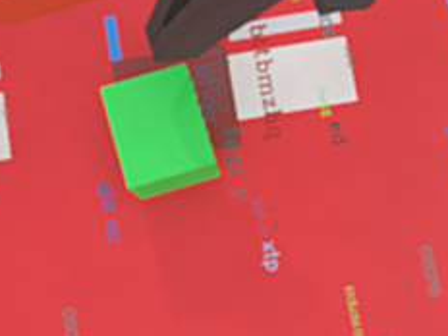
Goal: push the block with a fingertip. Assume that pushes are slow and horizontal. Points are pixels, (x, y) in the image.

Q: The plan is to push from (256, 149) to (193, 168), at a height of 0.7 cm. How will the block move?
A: It slides, and turns clockwise by about 25° (seen from above).
